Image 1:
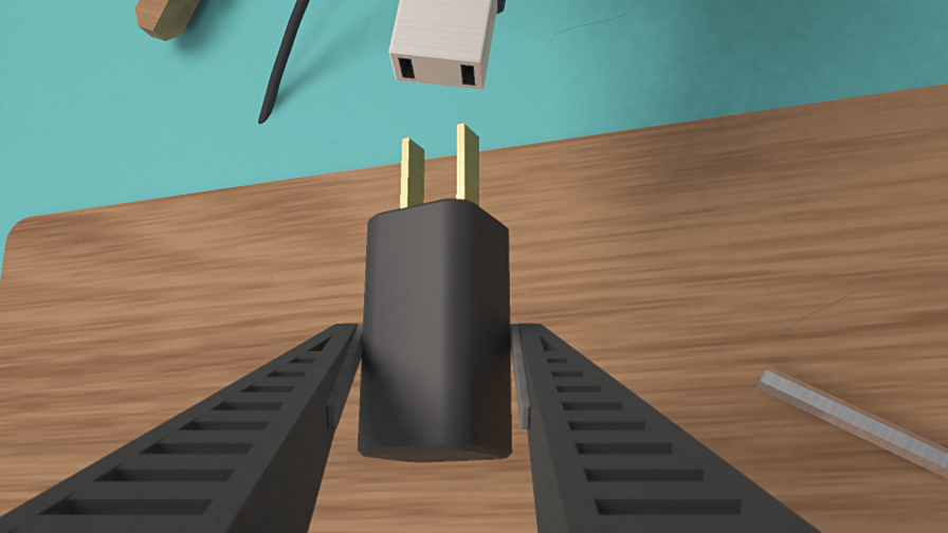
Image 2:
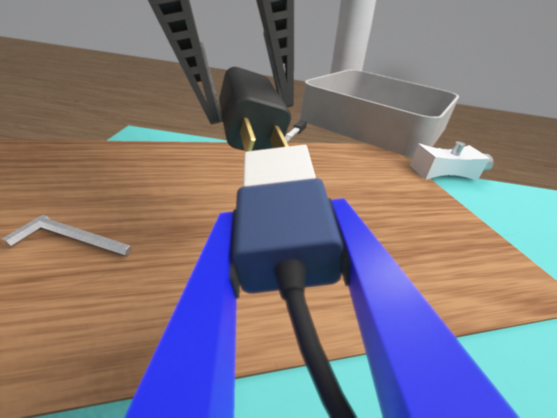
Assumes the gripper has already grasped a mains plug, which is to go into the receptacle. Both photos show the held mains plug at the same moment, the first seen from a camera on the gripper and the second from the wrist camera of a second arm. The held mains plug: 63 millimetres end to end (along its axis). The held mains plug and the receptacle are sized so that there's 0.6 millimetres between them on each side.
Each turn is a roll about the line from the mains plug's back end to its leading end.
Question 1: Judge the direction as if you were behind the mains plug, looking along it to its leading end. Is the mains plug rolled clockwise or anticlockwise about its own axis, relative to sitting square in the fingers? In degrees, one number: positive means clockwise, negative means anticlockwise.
-28.0
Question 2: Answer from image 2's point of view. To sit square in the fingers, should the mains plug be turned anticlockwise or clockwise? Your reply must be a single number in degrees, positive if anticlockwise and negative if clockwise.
28.0
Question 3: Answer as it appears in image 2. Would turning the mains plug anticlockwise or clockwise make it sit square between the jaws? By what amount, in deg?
anticlockwise, 28.0°
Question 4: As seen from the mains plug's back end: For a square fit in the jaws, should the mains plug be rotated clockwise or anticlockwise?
clockwise
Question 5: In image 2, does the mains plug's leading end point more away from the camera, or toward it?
toward
